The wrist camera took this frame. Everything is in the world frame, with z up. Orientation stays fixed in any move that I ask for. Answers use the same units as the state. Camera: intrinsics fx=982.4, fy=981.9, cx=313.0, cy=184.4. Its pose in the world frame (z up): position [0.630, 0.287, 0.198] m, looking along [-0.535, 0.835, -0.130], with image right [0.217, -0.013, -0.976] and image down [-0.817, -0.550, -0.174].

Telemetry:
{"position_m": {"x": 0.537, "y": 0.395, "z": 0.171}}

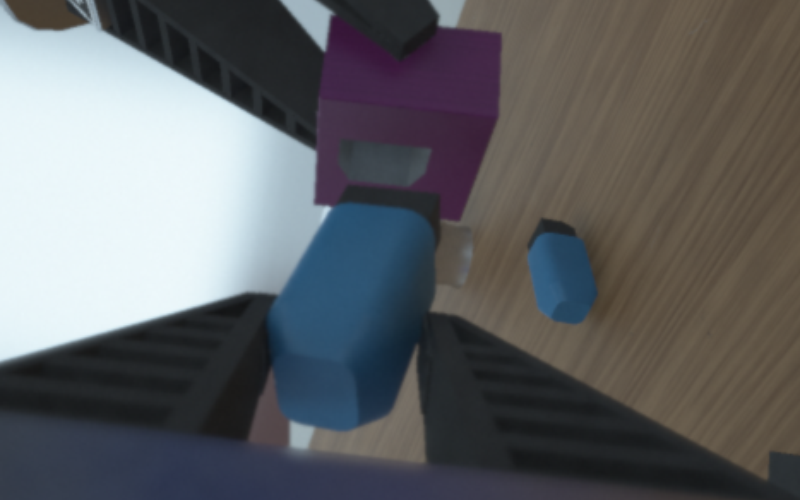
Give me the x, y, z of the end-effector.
{"x": 0.537, "y": 0.395, "z": 0.171}

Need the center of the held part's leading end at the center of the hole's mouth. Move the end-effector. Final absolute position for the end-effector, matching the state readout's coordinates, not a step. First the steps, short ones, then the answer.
Now at {"x": 0.537, "y": 0.395, "z": 0.171}
Move by {"x": 0.001, "y": 0.016, "z": 0.001}
x: 0.537 + 0.001 = 0.538
y: 0.395 + 0.016 = 0.411
z: 0.171 + 0.001 = 0.172
Answer: {"x": 0.538, "y": 0.411, "z": 0.172}

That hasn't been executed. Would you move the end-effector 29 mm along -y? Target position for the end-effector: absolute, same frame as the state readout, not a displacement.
{"x": 0.537, "y": 0.366, "z": 0.171}
